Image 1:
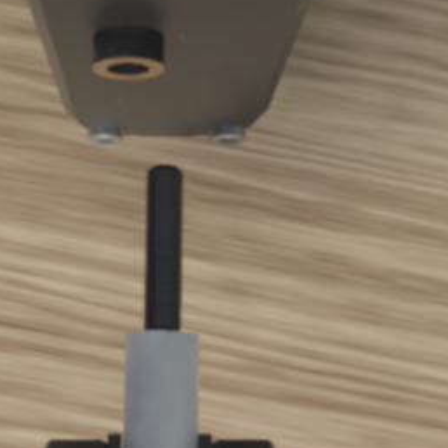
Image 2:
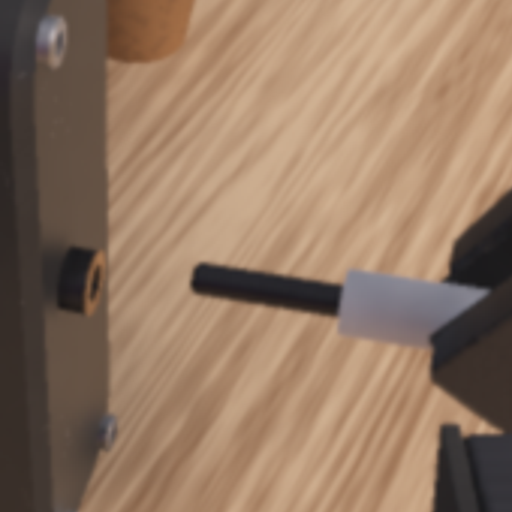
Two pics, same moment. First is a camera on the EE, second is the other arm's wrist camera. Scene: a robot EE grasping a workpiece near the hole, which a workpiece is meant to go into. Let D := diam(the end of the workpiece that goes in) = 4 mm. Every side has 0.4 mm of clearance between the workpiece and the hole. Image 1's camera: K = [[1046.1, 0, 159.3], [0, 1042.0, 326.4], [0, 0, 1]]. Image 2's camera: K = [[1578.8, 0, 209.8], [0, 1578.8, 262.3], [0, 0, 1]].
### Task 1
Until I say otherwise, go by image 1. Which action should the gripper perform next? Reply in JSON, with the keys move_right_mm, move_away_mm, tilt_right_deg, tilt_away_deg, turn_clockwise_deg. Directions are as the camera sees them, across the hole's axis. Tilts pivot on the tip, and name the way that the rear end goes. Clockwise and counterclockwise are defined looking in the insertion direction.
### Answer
{"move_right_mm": -3.9, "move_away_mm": 0.2, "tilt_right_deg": 1, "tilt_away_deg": 3, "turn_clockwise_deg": 0}
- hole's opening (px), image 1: (128, 68)
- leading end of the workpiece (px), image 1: (165, 167)
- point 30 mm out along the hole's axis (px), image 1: (127, 346)
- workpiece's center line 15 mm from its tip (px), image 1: (162, 306)
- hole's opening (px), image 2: (94, 283)
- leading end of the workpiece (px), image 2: (193, 277)
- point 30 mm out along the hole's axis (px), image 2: (348, 332)
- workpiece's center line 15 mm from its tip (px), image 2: (318, 297)
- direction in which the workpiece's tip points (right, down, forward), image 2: [-0.97, -0.16, 0.20]
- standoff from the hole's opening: 10.8 mm
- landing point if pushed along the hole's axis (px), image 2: (104, 260)
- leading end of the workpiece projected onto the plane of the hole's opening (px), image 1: (165, 68)

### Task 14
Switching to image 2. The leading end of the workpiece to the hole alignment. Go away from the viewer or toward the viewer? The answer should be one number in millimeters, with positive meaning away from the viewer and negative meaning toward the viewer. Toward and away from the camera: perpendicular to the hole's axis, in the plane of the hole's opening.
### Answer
-2.8

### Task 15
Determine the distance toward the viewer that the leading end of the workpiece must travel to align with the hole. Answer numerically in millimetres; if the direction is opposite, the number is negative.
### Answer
+2.8
